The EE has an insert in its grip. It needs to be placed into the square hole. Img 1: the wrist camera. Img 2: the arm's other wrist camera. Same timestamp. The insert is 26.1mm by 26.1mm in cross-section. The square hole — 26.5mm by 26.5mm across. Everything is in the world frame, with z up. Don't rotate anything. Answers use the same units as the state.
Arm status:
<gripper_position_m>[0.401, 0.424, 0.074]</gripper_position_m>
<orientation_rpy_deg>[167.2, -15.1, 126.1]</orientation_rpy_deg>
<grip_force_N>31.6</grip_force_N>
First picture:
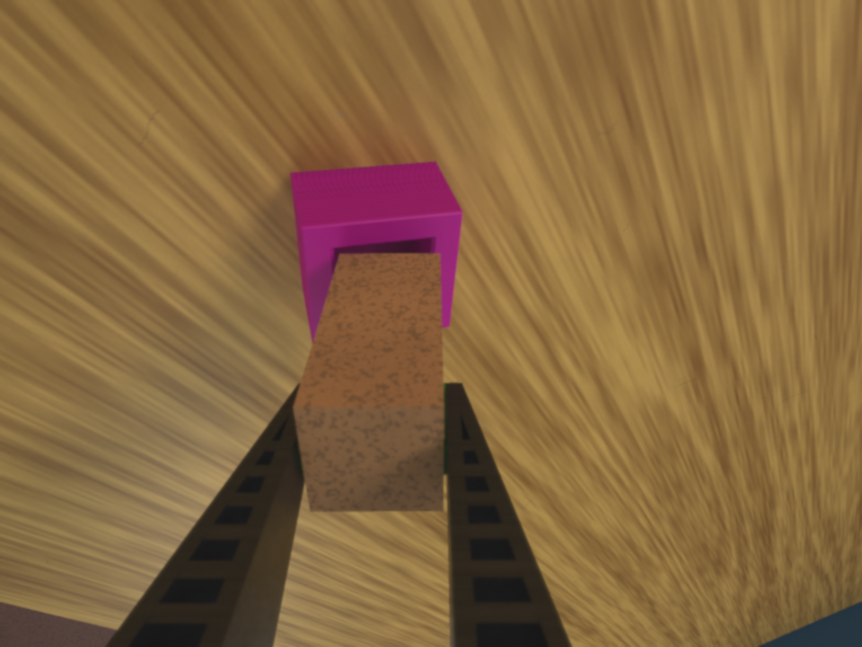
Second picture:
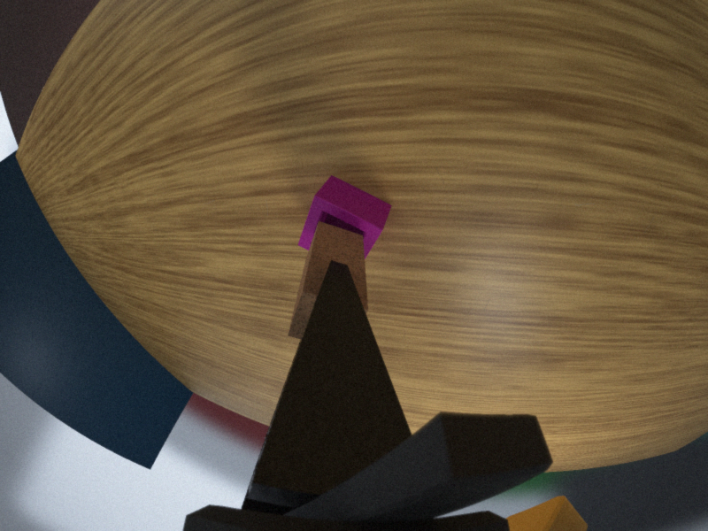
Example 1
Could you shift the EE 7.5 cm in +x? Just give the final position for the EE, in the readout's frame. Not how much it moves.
[0.476, 0.424, 0.074]

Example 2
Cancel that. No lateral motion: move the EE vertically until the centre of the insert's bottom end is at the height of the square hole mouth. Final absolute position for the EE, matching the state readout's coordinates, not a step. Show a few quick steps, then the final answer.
Now at [0.401, 0.424, 0.074]
Move by [0.000, 0.000, -0.007]
x: 0.401 + 0.000 = 0.401
y: 0.424 + 0.000 = 0.424
z: 0.074 - 0.007 = 0.067
Final answer: [0.401, 0.424, 0.067]

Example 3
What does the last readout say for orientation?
[167.2, -15.1, 126.1]
